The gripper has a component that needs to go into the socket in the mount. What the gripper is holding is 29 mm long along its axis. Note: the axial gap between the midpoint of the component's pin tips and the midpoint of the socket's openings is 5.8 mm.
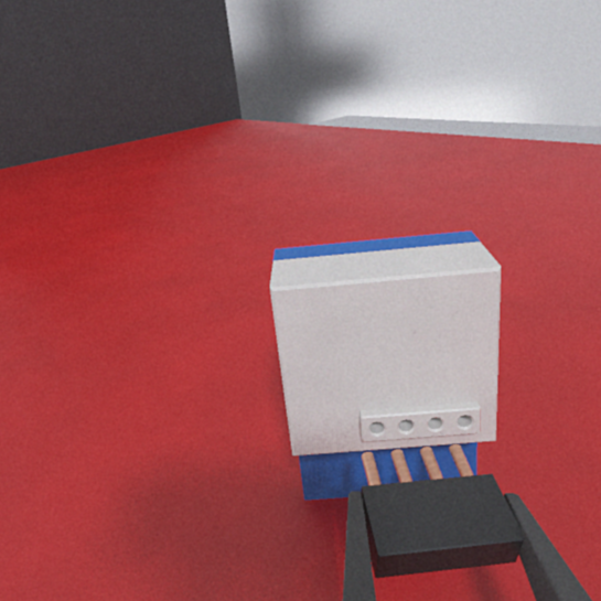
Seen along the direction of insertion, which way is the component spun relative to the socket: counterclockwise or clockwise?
It's spun clockwise.
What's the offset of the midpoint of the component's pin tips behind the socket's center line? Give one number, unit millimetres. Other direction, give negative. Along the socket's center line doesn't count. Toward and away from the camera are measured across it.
+3
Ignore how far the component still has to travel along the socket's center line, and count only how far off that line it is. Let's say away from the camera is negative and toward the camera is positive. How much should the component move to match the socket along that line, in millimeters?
+3 mm
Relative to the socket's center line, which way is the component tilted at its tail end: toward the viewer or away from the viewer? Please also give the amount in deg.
11 degrees away
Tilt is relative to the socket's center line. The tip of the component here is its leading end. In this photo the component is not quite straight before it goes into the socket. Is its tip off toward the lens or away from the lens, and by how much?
Toward the lens, 11°
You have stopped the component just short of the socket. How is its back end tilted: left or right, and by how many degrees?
Right, 4°
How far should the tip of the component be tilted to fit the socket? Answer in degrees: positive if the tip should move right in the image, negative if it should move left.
+4°
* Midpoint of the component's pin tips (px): [411, 452]
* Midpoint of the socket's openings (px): [421, 425]
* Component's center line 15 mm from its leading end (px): [429, 502]
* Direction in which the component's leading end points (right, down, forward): [-0.11, -0.49, 0.86]
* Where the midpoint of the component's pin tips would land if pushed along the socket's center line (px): [407, 437]
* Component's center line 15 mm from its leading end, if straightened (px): [422, 496]
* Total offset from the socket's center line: 5 mm
